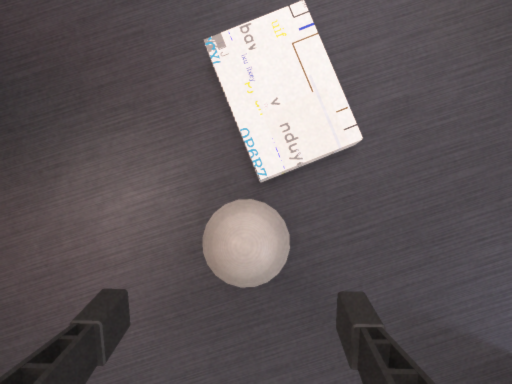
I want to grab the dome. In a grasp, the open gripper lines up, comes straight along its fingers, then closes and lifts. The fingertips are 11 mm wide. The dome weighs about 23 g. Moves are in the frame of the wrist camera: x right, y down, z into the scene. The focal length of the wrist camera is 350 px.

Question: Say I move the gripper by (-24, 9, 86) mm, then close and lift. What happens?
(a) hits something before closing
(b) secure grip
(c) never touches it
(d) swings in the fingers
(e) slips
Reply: a

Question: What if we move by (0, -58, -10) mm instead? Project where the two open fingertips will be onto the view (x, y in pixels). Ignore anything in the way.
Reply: (117, 128) and (343, 128)
